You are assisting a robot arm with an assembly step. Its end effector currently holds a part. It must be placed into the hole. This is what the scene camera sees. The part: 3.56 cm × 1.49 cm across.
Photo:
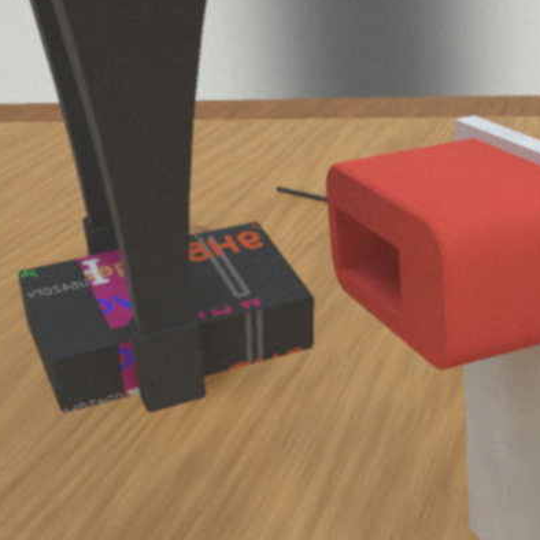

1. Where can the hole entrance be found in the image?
[367, 260]
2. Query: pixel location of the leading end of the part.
[286, 282]
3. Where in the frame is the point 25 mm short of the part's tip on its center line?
[187, 305]
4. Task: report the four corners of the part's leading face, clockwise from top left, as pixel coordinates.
[259, 224], [314, 297], [313, 343], [260, 268]
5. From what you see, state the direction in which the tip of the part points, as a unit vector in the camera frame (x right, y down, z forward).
[0.89, -0.23, 0.38]
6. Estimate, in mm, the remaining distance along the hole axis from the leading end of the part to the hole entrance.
17.8 mm
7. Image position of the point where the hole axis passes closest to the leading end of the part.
[297, 275]
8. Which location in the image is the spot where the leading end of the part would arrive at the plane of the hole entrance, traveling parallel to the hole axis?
[353, 267]
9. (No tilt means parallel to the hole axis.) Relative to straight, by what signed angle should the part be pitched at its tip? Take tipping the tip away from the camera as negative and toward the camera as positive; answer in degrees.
+2°
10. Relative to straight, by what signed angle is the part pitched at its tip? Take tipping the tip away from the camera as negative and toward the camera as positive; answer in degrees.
-2°
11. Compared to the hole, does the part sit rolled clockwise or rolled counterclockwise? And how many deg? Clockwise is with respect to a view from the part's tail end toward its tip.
14° clockwise
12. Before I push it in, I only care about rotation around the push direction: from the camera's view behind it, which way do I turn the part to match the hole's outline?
Counterclockwise
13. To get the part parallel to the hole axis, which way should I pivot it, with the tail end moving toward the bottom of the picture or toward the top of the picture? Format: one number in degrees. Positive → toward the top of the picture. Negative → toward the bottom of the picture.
+1
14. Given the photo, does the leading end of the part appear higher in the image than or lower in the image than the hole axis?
lower
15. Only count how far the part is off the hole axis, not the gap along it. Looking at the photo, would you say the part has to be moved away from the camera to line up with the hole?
No
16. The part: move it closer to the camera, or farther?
Closer
